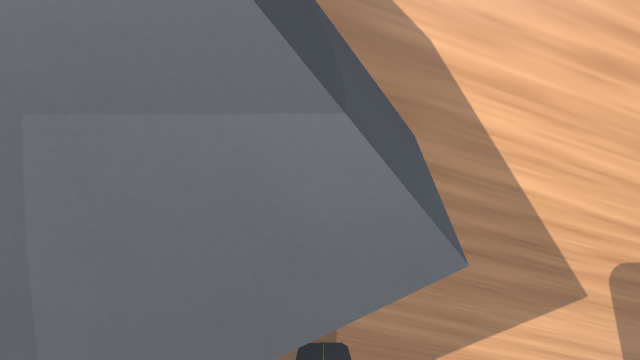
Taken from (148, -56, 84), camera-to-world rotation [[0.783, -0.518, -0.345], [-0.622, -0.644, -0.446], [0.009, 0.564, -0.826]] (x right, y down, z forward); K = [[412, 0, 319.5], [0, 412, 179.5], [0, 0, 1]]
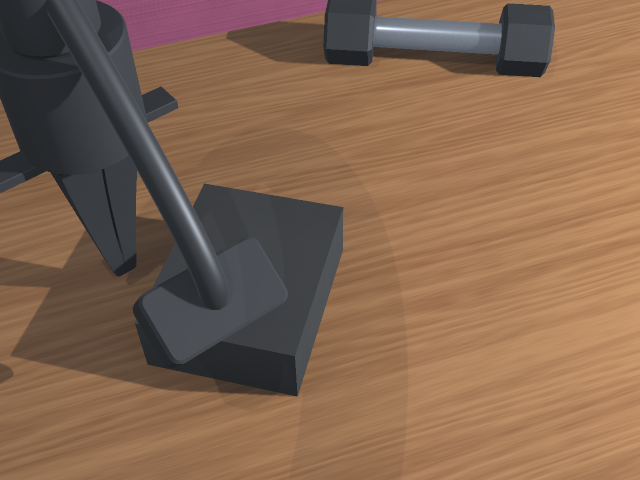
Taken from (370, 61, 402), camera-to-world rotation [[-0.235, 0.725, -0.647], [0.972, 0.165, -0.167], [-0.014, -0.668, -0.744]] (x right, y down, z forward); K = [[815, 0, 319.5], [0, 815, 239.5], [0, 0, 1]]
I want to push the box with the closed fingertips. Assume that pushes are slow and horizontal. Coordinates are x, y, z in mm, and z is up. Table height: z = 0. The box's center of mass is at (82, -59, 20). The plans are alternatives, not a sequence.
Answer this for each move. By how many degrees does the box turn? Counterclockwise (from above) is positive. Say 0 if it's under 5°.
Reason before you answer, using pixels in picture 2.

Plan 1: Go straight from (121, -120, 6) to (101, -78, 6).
Center of mass: (248, 283)
Path: (132, 330) to (210, 317)
Looking along the push, its line passes 10 mm right of the center of mass.
Pushing on the right turns it counterclockwise.
Answer: 6

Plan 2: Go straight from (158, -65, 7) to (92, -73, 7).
Center of mass: (248, 283)
Path: (199, 400) to (223, 305)
Looking along the push, its line passes 15 mm left of the center of mass.
Pushing on the left turns it clockwise.
Answer: -10

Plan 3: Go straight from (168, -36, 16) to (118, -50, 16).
Center of mass: (248, 283)
Path: (242, 419) to (245, 339)
Looking along the push, its line passes 1 mm left of the center of mass.
That leaves almost no lever to turn it.
Answer: 0

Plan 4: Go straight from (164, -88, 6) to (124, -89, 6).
Center of mass: (248, 283)
Path: (157, 403) to (180, 344)
Looking along the push, its line passes 32 mm left of the center of mass.
Pushing on the left turns it clockwise.
Answer: -10

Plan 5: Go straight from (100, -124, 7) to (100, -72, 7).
Center of mass: (248, 283)
Path: (139, 300) to (220, 316)
Looking along the push, its line passes 19 mm right of the center of mass.
Pushing on the right turns it counterclockwise.
Answer: 13
